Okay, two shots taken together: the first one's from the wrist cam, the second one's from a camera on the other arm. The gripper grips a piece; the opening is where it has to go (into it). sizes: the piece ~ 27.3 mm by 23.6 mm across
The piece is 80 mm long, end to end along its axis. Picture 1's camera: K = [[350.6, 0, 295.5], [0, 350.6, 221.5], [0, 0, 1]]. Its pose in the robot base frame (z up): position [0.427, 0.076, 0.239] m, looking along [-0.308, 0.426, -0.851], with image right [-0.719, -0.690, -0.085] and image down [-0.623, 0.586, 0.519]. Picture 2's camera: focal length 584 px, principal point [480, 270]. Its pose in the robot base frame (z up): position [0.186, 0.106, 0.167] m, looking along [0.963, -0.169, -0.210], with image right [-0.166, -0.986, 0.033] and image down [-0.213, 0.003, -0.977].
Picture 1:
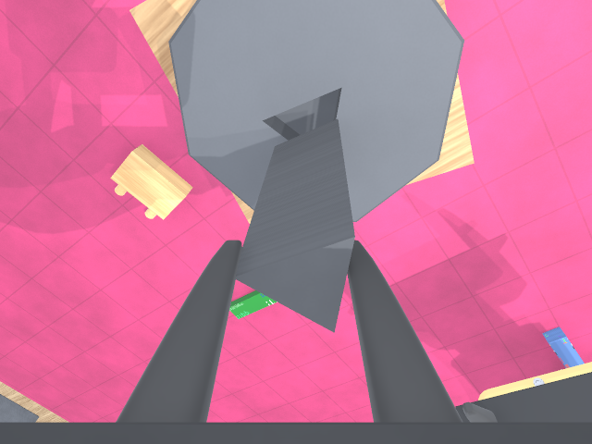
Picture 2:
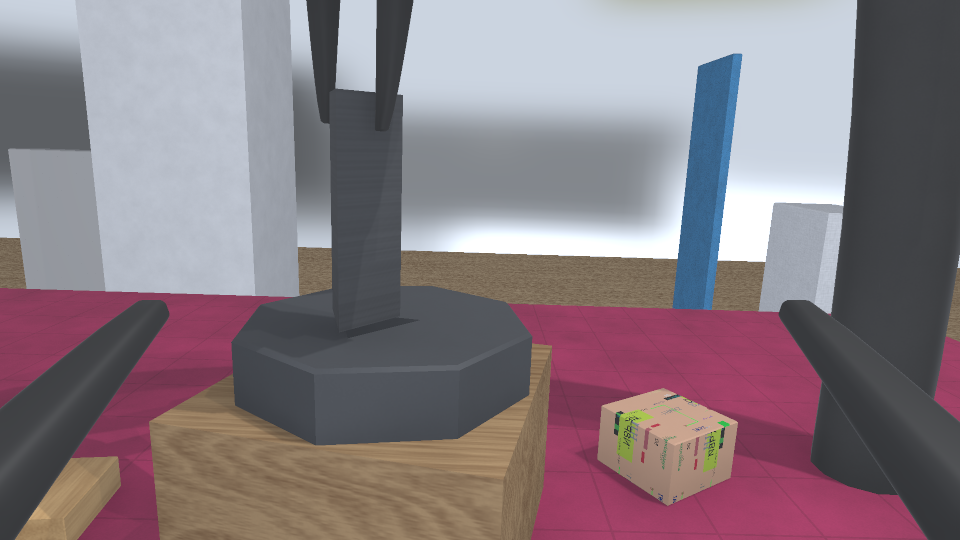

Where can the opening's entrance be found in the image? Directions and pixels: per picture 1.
[309, 127]

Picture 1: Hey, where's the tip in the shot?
[313, 150]

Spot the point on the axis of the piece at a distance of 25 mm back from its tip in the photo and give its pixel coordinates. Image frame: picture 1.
[312, 176]

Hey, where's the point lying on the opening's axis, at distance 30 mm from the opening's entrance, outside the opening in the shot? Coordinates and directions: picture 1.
[305, 154]

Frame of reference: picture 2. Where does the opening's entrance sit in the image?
[370, 322]

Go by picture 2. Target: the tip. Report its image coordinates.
[357, 318]

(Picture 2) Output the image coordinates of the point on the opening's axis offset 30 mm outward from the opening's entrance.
[370, 245]

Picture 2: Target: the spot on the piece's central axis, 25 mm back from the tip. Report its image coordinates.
[357, 252]

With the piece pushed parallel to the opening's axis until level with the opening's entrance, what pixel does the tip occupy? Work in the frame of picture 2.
[357, 328]

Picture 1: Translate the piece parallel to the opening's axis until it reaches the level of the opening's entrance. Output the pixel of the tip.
[313, 147]

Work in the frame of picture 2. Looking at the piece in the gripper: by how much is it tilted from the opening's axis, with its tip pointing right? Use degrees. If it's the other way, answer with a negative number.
0

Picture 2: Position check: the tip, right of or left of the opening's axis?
Left

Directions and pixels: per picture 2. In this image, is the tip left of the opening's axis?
Yes

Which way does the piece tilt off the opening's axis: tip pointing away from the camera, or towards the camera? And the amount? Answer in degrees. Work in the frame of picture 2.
2 degrees away

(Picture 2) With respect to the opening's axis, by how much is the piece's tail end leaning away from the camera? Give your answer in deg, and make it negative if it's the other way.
-2

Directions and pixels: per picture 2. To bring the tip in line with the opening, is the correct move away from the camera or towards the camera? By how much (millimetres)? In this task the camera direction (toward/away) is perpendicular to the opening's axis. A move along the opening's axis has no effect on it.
7 mm away

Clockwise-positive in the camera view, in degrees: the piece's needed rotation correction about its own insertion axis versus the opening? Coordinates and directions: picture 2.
2°

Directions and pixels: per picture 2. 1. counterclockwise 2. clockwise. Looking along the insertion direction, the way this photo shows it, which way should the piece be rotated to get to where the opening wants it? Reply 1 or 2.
2

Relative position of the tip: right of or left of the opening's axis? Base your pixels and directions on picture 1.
Right

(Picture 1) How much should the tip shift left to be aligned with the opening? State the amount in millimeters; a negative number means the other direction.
3

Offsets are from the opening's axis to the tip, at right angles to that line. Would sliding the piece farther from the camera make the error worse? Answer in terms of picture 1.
Yes

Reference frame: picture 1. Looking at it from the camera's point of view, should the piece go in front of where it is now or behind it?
front
